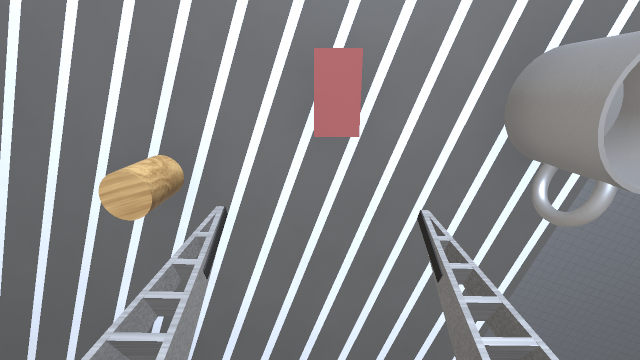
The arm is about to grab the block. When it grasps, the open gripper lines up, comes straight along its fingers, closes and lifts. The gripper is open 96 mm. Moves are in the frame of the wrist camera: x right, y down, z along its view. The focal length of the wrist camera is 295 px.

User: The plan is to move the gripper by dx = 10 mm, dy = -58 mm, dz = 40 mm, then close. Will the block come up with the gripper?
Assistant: No

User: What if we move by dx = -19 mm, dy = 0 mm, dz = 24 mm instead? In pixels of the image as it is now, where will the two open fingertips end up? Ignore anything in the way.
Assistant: (207, 206) and (372, 209)

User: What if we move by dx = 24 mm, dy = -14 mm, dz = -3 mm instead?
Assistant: (274, 181) and (469, 185)

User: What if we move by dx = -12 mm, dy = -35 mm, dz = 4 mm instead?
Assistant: (206, 141) and (393, 145)

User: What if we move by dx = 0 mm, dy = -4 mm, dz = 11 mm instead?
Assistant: (233, 200) and (411, 204)

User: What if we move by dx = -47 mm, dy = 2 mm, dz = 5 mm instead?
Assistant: (137, 213) and (324, 216)

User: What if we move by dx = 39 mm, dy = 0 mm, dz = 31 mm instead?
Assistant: (307, 205) and (466, 208)

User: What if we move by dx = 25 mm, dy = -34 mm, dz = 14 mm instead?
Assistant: (279, 145) and (454, 149)

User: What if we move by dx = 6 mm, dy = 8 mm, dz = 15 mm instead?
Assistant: (246, 221) and (420, 224)
